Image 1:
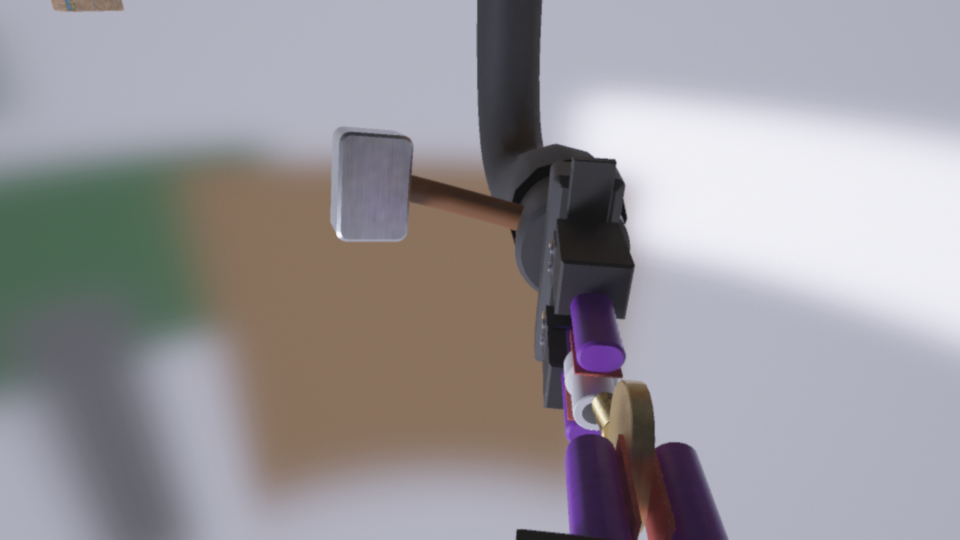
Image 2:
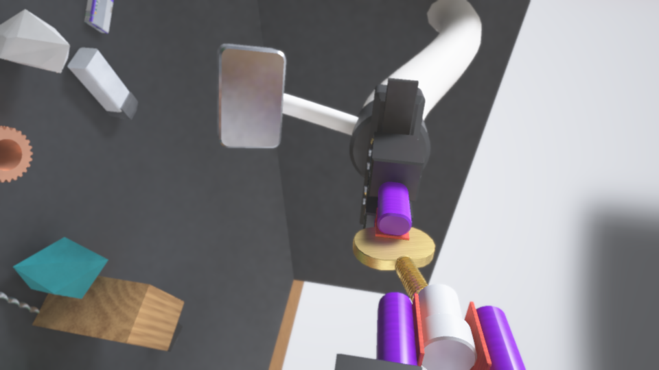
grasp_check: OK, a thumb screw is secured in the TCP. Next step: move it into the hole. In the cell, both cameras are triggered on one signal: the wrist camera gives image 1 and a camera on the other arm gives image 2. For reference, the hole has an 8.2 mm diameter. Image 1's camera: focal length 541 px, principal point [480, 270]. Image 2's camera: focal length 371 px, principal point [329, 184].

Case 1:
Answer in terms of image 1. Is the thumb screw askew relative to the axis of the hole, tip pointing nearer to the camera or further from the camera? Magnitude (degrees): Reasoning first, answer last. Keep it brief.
Tip at [605, 404]
30 mm back along its center line: [627, 454]
If it were straight, that would be at [620, 488]
The difference has a component of 28.6 px nearer to the camera
At about 3.21 px/mm, that's 28.6 / 3.21 = 8.9 mm
Its back end leans asin(8.9 / 30) = 17° that way, so its tip points further from the camera
Answer: 17° further
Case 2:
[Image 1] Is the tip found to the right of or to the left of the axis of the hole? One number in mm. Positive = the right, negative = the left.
2.9
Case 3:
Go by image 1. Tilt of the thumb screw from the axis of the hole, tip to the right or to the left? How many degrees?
5° left
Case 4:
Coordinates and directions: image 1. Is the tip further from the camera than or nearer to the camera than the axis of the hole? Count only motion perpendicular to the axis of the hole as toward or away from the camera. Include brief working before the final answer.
Image 1: tip at [605, 404], hole at [596, 413]
Image 2: tip at [422, 297], hole at [437, 298]
Let g be the gap along the axis, d the offset away from image 1's camera, and s the offset to the right in image 1
s ≈ 2.9 mm
In image 1 it looks -2.2 mm out along the axis: 0.65 g + 0.76 d - 0.01 s = -2.2
In image 2 it looks 0.7 mm out along the axis: 0.69 g - 0.4 d - 0.61 s = 0.7
Solving: g = 1.3 mm, d = -4.0 mm
Answer: nearer
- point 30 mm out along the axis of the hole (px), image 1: [609, 497]
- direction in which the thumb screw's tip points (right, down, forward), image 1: [0.06, -0.14, 0.99]
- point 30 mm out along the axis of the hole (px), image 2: [428, 246]
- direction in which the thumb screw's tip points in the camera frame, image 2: [0.18, 0.45, -0.88]
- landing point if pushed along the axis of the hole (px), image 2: [422, 300]
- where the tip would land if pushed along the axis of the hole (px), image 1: [604, 401]
